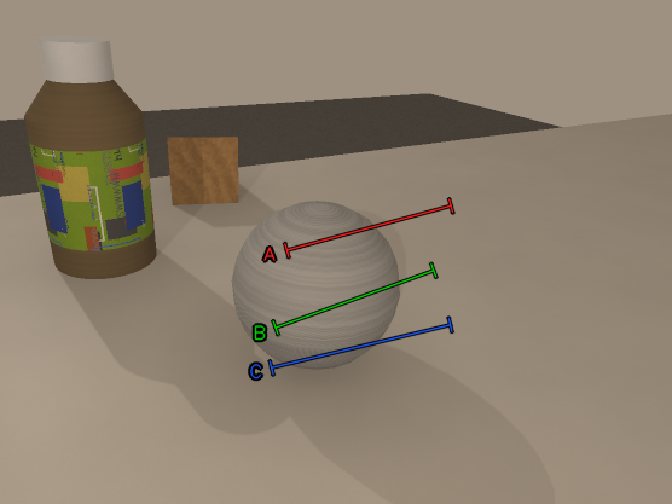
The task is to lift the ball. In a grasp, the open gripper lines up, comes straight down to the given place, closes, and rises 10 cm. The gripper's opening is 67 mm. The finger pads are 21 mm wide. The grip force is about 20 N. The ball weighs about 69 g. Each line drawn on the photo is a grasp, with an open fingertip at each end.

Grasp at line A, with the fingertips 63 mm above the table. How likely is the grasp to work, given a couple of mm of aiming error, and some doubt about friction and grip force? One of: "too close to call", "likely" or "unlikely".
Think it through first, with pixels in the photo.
Open fingertips: (286, 250) and (450, 205)
Way in: clear.
Between the pads: nothing. They close 7 mm short of it.
Answer: unlikely
